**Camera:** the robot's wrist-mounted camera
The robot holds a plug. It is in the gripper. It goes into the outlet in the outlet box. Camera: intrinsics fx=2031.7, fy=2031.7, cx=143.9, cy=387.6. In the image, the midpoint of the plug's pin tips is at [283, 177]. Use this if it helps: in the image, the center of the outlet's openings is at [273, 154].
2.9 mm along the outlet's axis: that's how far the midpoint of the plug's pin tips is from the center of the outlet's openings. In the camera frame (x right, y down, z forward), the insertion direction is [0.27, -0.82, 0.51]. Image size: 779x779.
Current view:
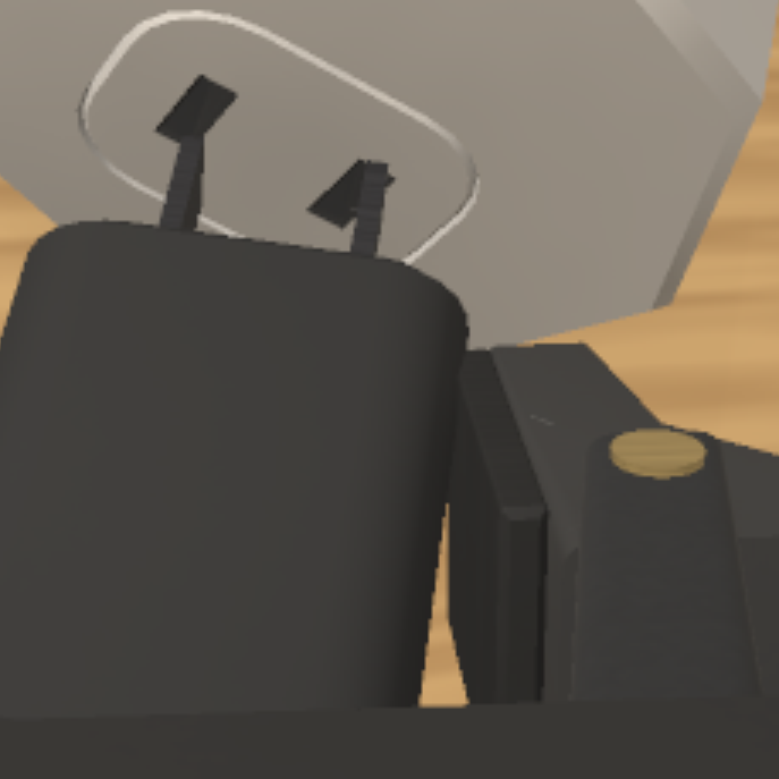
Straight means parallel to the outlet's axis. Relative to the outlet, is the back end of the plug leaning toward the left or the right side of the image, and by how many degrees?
Toward the right side, 4 degrees
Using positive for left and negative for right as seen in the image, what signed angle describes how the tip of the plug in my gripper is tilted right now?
4°
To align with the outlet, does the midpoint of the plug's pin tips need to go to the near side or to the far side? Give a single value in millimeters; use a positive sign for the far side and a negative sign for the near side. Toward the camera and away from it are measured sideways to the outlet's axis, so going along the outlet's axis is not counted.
1.6
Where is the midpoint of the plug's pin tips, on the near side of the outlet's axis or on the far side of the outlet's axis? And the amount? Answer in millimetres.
1.6 mm to the near side
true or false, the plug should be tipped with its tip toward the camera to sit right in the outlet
true
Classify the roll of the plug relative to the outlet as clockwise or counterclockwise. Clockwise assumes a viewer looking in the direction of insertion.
counterclockwise
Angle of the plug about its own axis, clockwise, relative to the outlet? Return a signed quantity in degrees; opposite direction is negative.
-26
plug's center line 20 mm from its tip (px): [234, 402]
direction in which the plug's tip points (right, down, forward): [0.20, -0.78, 0.60]
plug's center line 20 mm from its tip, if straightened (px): [209, 414]
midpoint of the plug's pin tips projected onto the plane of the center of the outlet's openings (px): [293, 145]
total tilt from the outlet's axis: 7°
